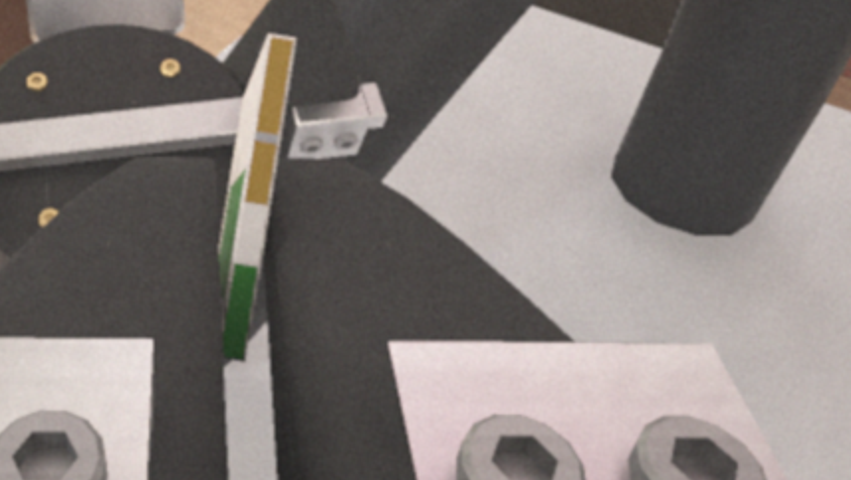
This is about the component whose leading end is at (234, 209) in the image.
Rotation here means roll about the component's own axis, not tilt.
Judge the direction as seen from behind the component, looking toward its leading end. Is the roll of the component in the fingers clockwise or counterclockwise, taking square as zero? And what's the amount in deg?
clockwise, 9°
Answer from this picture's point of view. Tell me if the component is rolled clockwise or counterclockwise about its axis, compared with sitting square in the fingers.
clockwise
